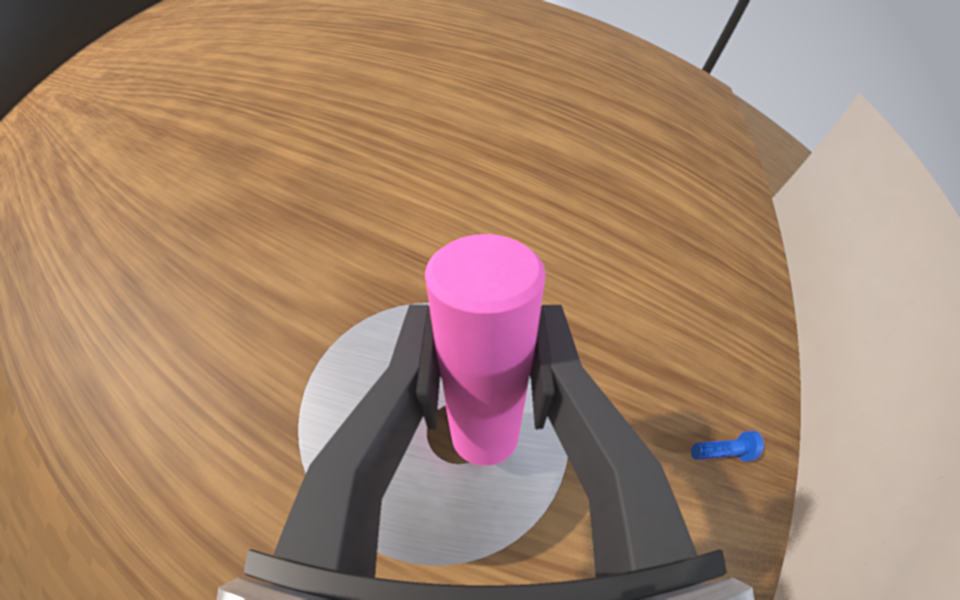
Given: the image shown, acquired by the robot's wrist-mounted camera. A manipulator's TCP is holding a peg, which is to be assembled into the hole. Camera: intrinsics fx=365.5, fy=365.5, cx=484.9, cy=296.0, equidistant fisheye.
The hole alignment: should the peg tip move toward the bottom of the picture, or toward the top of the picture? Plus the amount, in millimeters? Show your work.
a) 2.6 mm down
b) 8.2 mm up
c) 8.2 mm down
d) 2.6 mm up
Bottom at [485, 436], hole at [458, 433]
Gap along the axis ≈ 10.7 mm
Pushed straight in, it lands at [480, 440]
Its miss has a component of 6.1 px toward the bottom of the picture
Scale that way ≈ 2.37 px/mm
Offset = 6.1 / 2.37 = 2.6 mm
=> d

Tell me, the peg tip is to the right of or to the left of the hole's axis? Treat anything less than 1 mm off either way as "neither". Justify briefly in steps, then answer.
Bottom at [485, 436], hole at [458, 433]
Gap along the axis ≈ 10.7 mm
Pushed straight in, it lands at [480, 440]
Its miss has a component of 22.9 px to the right
Scale that way ≈ 2.43 px/mm
Offset = 22.9 / 2.43 = 9.4 mm
=> right

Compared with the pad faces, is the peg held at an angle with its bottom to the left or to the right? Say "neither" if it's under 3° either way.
neither

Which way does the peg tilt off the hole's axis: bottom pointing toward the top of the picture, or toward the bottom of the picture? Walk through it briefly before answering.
Bottom at [485, 436]
50 mm back along its center line: [485, 360]
If it were straight, that would be at [518, 409]
The difference has a component of 51.3 px toward the top of the picture
At about 3.62 px/mm, that's 51.3 / 3.62 = 14.2 mm
Its top leans asin(14.2 / 50) = 16° that way, so its bottom points toward the bottom of the picture
=> down

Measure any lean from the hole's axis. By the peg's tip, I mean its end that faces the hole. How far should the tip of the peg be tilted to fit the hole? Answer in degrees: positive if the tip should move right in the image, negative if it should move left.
-9°

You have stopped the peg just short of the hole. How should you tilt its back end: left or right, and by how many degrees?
Right, 9°
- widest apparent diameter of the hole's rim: 63 px
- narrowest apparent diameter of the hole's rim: 61 px
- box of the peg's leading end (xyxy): [456, 411, 514, 463]
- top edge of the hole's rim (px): [458, 403]
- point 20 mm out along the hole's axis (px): [463, 425]
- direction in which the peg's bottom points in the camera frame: [0.00, 0.73, 0.69]
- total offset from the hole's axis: 9.8 mm
